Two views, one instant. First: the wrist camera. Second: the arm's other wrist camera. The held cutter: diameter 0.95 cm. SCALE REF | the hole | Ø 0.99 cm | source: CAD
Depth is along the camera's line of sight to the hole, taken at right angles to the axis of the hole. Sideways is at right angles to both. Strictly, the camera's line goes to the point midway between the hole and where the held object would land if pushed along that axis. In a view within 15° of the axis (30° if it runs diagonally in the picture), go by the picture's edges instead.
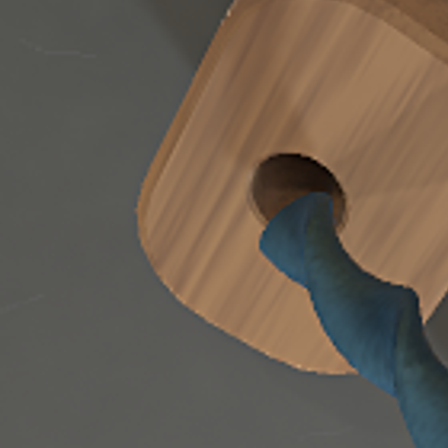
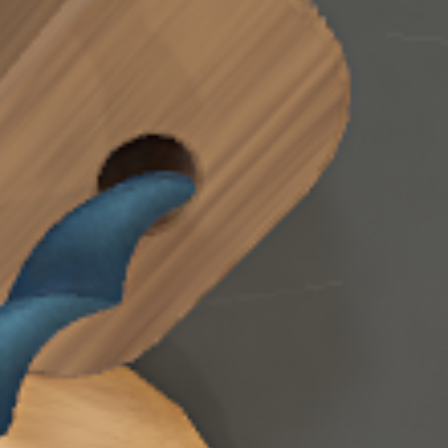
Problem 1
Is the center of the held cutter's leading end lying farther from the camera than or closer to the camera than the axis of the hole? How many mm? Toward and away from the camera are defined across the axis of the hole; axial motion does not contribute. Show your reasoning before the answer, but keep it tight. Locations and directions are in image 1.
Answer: Image 1: leading end at (295, 223), hole at (297, 199)
Image 2: leading end at (151, 193), hole at (147, 185)
Let g be the gap along the axis, d the offset away from image 1's camera, and s the offset to the right in image 1
s ≈ 0.7 mm
In image 1 it looks 2.3 mm out along the axis: 0.54 g + 0.84 d = 2.3
In image 2 it looks 0.8 mm out along the axis: 0.45 g - 0.48 d - 0.75 s = 0.8
Solving: g = 3.5 mm, d = 0.5 mm
Final answer: Farther, 0.5 mm

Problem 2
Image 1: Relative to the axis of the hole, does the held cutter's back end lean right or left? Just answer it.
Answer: Right

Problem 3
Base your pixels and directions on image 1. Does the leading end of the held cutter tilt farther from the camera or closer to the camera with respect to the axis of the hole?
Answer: Farther

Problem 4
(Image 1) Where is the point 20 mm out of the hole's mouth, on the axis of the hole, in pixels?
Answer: (254, 304)

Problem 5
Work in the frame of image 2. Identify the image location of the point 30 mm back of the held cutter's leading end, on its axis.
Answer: (17, 339)

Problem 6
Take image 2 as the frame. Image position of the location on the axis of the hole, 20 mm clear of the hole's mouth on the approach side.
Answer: (183, 280)

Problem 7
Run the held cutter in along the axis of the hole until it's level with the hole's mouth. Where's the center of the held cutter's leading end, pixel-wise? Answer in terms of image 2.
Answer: (145, 178)

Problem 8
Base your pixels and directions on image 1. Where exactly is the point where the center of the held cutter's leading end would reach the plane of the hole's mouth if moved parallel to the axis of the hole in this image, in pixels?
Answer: (302, 206)
